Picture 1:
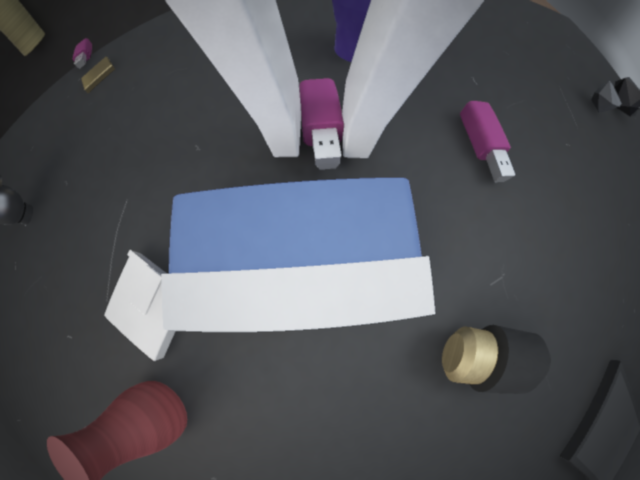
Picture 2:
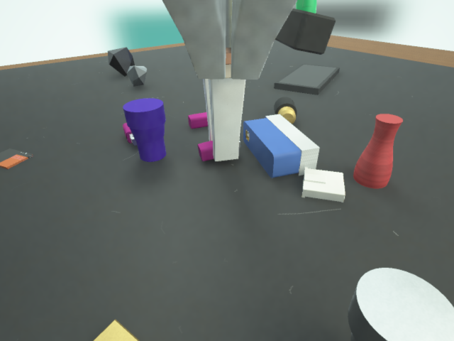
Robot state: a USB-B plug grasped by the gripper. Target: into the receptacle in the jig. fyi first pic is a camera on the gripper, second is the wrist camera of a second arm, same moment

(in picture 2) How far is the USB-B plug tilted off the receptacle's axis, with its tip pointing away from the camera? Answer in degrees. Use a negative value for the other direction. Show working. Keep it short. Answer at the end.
If it were straight, the USB-B plug would be seen about 74° from end-on
It's seen about 74° from end-on
Its rear end leans 74 - 74 = 0°
Answer: 0
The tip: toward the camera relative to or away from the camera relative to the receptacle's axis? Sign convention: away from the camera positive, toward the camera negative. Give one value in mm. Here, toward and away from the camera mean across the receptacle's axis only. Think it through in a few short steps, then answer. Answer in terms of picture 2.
Picture 2: tip at x=239, y=143, receptacle at x=247, y=135
Picture 1: tip at x=328, y=163, receptacle at x=364, y=193
Let g be the gap along the axis, d the offset away from picture 2's camera, and s the offset downward in picture 2
s ≈ 5.7 mm
In picture 2 it looks 8.3 mm out along the axis: 0.95 g + 0.31 d = 8.3
In picture 1 it looks -10.2 mm across the axis (right is positive): 0.74 d - 0.67 s = -10.2
Solving: g = 11.6 mm, d = -8.6 mm
Answer: -8.6
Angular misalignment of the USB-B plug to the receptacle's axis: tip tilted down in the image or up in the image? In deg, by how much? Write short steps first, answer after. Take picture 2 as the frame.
Tip at x=239, y=143
30 mm back along its center line: x=206, y=151
If it were straight, that would be at x=206, y=148
The difference has a component of 2.6 px down in the image
At about 1.16 px/mm, that's 2.6 / 1.16 = 2.2 mm
Its rear end leans asin(2.2 / 30) = 4° that way, so its tip points up in the image
Answer: 4° up
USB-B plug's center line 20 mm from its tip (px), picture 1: x=321, y=118
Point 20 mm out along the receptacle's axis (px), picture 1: x=356, y=139
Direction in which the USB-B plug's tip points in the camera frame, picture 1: [0.11, 0.95, -0.28]
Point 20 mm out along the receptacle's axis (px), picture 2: x=226, y=138
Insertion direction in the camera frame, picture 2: [0.96, -0.17, 0.22]
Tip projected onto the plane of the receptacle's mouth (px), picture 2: x=251, y=141
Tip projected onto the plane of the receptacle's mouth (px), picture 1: x=331, y=196
